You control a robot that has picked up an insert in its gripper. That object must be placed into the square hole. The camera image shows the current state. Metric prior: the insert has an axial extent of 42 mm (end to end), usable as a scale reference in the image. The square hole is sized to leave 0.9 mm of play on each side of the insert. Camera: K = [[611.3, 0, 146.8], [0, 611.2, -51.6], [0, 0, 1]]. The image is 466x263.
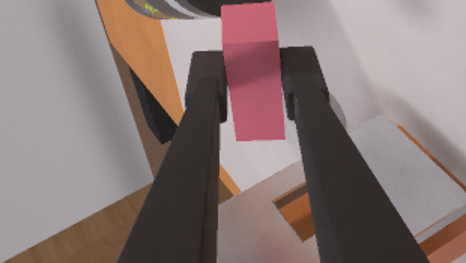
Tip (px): [259, 120]
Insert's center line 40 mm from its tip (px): [249, 27]
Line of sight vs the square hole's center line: 30°
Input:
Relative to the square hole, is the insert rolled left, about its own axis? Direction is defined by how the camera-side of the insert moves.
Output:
Yes
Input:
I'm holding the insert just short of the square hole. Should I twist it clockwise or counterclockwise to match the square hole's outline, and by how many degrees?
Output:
Counterclockwise, 31 degrees.
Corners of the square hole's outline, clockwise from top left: [273, 201], [312, 179], [343, 216], [303, 240]
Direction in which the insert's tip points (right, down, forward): [0.17, 0.78, 0.59]
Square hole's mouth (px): [307, 208]
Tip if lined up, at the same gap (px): [308, 127]
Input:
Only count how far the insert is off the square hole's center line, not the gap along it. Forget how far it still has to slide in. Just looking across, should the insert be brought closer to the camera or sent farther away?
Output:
closer
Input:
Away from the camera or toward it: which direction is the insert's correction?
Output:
Toward the camera.
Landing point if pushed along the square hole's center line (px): [264, 200]
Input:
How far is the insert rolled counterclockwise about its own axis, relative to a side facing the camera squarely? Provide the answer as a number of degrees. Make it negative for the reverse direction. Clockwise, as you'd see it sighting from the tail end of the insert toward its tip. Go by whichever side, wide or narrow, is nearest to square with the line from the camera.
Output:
-1
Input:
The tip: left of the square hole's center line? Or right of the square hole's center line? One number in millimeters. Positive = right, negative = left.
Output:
-14.4
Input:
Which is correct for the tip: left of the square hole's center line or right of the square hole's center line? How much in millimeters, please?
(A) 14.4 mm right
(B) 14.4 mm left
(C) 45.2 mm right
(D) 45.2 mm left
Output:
B
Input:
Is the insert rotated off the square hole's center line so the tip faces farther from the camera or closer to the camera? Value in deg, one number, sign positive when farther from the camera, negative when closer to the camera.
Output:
1
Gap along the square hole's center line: 44.6 mm
